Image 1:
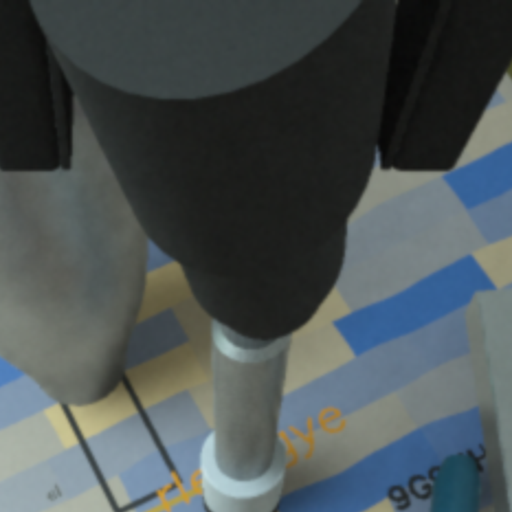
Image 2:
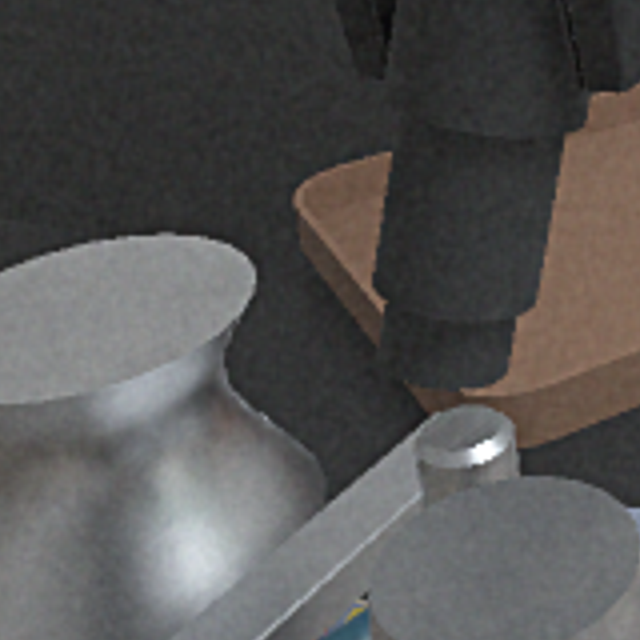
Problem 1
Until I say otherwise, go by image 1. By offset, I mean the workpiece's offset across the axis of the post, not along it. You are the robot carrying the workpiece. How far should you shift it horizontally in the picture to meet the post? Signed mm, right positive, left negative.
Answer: -2.3 mm
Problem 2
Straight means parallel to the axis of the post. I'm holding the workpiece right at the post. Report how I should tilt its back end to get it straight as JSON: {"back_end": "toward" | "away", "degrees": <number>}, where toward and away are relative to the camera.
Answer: {"back_end": "away", "degrees": 16}
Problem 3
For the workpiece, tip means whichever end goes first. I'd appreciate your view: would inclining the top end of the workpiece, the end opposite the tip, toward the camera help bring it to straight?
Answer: No
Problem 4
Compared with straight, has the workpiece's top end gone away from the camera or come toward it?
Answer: Toward
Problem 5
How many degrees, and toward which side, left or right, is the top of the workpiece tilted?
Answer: 6 degrees, left
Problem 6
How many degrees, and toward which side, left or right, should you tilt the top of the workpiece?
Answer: 6 degrees, right
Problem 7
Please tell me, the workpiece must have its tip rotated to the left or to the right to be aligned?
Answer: To the left.
